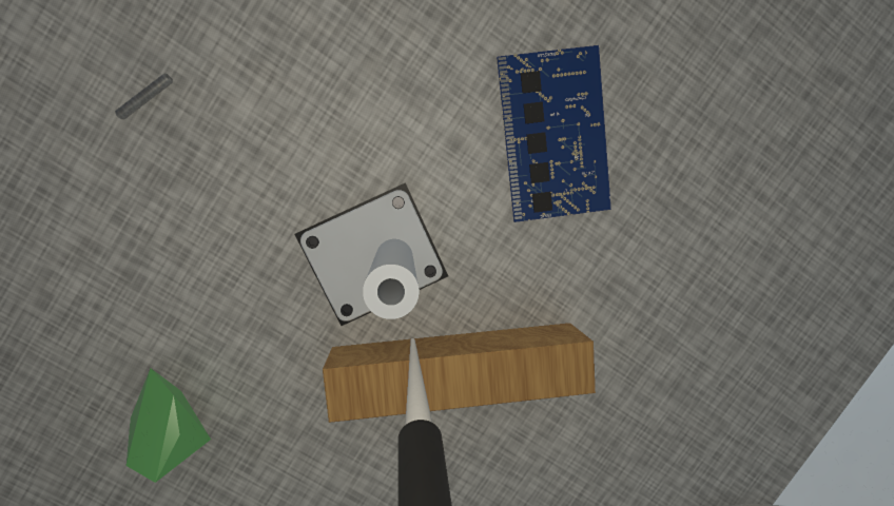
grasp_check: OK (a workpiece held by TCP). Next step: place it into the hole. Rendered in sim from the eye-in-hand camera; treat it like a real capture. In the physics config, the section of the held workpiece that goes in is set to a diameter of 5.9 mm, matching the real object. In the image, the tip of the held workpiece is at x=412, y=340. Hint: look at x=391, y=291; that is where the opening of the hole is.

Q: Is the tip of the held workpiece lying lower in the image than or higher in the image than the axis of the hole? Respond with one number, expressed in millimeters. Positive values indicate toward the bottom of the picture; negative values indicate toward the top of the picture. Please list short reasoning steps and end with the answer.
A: Tip at x=412, y=340, hole at x=391, y=291
Gap along the axis ≈ 14.6 mm
Pushed straight in, it lands at x=411, y=326
Its miss has a component of 34.7 px toward the bottom of the picture
Scale that way ≈ 3.14 px/mm
Offset = 34.7 / 3.14 = 11.1 mm
Final answer: 11.1
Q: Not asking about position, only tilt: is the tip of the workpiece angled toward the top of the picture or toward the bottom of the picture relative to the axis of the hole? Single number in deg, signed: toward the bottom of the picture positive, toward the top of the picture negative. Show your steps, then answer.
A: Tip at x=412, y=340
50 mm back along its center line: x=420, y=448
If it were straight, that would be at x=419, y=422
The difference has a component of 27.1 px toward the bottom of the picture
At about 5.1 px/mm, that's 27.1 / 5.1 = 5.3 mm
Its tail end leans asin(5.3 / 50) = 6° that way, so its tip points toward the top of the picture
Final answer: -6
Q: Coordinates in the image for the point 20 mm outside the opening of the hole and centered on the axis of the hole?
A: x=389, y=307
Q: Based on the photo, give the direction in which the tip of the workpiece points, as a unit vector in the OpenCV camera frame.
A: [-0.08, -0.24, 0.97]
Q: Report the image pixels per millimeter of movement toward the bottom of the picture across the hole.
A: 3.2
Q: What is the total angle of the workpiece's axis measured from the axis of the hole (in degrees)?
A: 6
